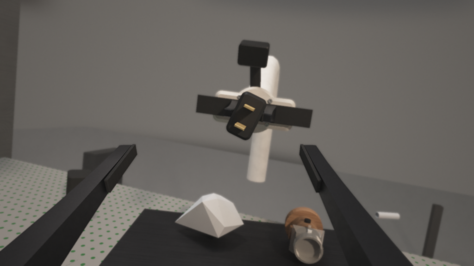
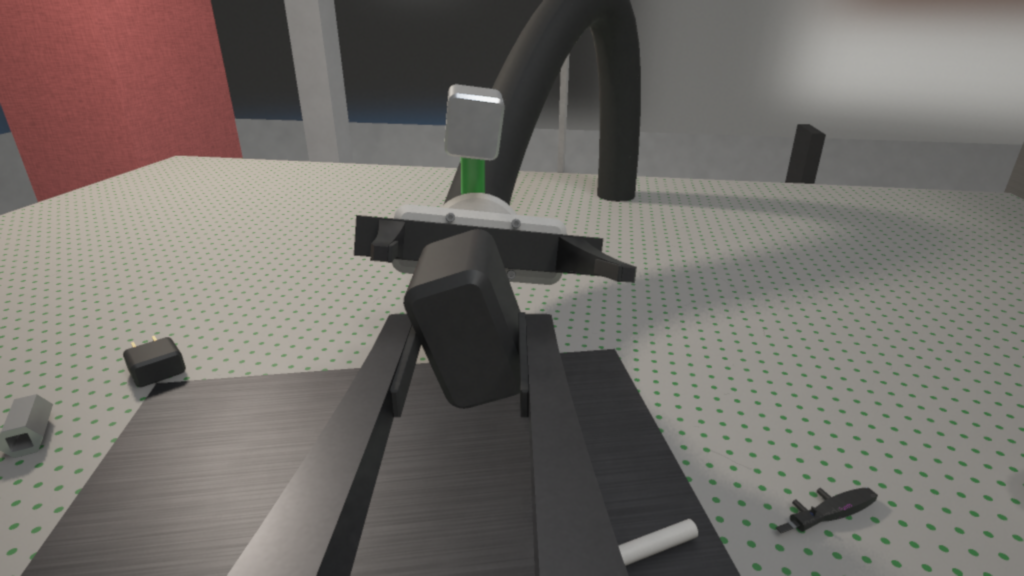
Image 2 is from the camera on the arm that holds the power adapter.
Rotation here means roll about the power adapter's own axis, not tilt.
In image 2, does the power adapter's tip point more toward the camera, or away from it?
away
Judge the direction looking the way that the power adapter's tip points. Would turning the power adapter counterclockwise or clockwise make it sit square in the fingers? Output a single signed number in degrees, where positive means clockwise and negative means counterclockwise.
+19
